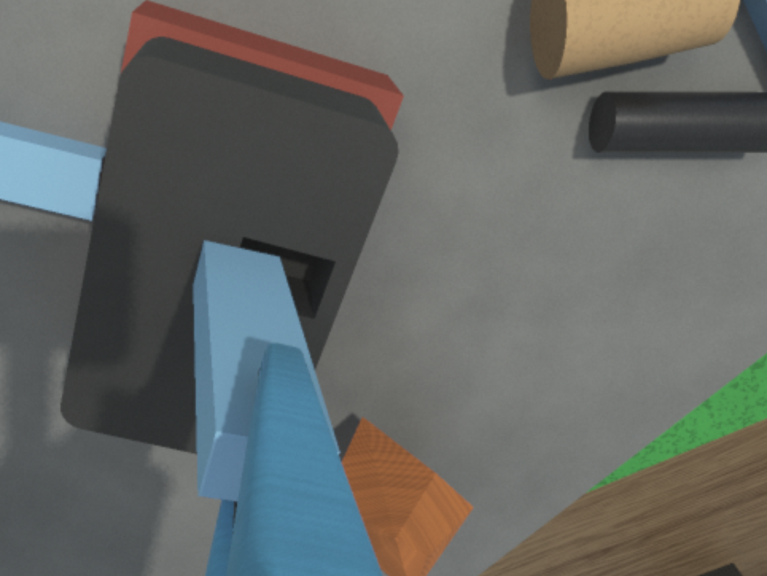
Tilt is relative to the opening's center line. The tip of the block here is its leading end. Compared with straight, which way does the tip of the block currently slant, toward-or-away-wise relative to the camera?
Away from the camera
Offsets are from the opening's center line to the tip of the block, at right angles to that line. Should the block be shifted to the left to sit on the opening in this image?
No
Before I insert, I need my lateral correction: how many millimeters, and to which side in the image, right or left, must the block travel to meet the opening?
11.0 mm, right
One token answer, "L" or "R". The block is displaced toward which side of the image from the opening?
L
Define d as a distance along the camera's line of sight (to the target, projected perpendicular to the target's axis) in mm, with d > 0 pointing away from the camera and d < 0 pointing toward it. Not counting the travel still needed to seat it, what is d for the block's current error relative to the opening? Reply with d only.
-3.1
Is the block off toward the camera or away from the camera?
toward the camera
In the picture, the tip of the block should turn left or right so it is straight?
right
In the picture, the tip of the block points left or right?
left
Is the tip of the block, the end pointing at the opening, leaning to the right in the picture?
No
